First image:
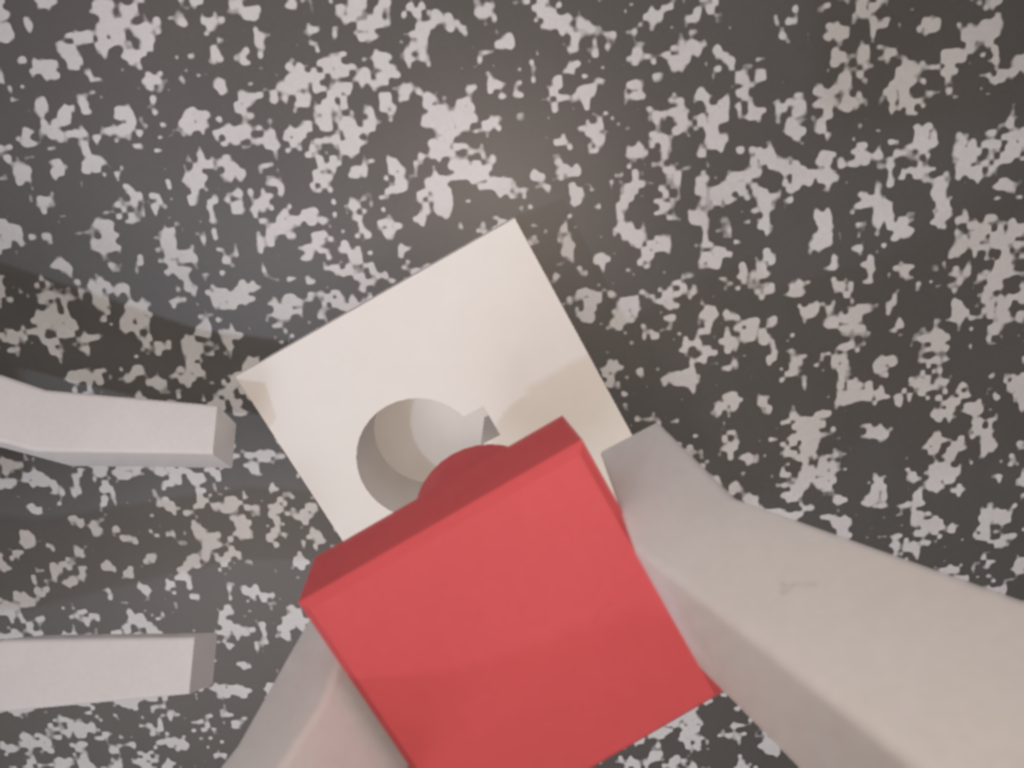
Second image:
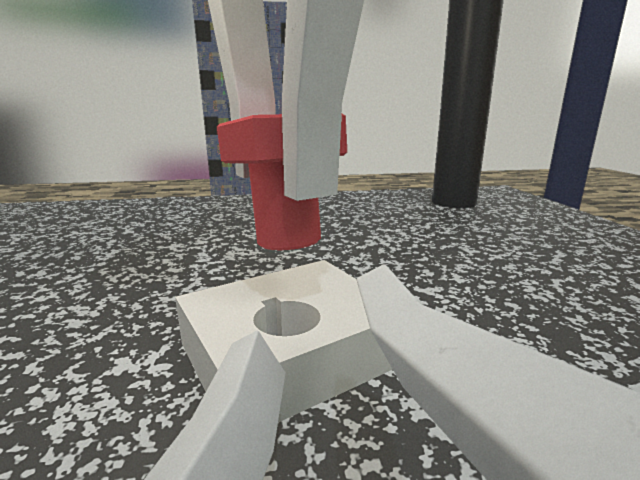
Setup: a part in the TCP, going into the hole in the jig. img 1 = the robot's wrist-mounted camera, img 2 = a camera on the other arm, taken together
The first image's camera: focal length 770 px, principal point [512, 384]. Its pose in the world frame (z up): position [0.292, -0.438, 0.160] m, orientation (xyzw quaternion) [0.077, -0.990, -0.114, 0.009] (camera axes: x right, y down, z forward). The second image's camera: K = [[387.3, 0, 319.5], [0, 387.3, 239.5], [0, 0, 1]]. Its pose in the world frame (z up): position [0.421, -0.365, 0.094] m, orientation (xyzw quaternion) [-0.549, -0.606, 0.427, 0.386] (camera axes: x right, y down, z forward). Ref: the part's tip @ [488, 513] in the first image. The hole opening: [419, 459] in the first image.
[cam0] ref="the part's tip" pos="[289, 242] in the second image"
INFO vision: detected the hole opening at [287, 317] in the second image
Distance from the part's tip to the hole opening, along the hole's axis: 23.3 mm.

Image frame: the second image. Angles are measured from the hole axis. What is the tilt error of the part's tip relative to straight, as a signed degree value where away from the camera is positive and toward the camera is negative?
-6.2°
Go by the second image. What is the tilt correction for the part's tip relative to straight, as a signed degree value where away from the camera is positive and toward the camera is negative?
+6.2°
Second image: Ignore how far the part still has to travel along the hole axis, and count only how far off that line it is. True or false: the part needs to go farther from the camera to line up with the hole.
False
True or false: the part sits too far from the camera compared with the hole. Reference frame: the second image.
True
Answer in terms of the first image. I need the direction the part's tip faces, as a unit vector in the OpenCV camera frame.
[-0.11, -0.17, 0.98]
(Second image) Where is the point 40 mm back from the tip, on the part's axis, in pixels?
[279, 130]
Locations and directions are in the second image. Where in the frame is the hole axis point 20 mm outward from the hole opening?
[285, 265]
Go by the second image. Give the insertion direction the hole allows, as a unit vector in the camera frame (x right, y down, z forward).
[0.00, 0.94, 0.34]
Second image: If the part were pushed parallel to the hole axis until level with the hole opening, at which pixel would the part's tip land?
[291, 298]
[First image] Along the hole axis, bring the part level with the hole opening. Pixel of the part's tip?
[492, 465]
